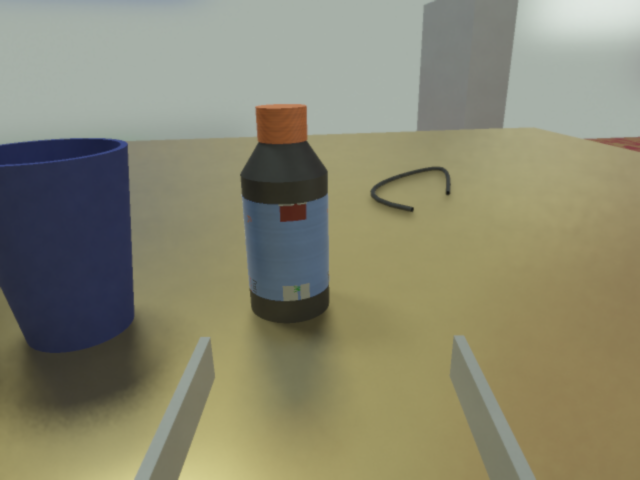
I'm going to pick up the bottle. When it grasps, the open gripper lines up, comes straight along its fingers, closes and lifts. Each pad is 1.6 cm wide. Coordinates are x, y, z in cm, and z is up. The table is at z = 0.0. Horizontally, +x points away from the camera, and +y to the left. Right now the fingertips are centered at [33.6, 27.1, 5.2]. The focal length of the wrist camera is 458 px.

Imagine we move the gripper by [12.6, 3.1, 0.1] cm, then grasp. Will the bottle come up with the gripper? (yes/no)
yes

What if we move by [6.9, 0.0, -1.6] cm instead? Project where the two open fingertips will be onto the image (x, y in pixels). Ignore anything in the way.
[247, 299] and [410, 297]

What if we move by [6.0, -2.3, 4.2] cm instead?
[289, 187] and [476, 184]

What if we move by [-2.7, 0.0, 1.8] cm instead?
[184, 360] and [484, 359]

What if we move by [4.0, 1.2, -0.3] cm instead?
[206, 306] and [395, 304]

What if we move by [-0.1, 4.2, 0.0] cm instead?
[87, 360] and [325, 359]

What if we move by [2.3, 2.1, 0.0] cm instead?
[172, 321] and [380, 319]

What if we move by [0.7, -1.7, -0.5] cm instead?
[267, 356] and [493, 354]

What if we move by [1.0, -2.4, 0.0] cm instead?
[286, 338] and [511, 337]
